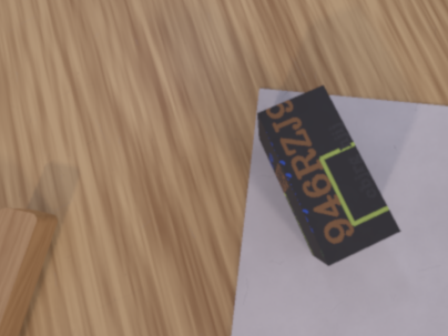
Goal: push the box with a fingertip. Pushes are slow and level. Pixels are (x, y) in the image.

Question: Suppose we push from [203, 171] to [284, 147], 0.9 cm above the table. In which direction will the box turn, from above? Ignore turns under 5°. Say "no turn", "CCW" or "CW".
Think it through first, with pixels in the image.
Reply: In the image, it goes mostly right.
The center of mass is at [317, 177]. Projected to the push's height, it's at [313, 180].
The push's line passes above the center of mass.
Pushing right, above the center of mass, turns it clockwise.
Answer: CW
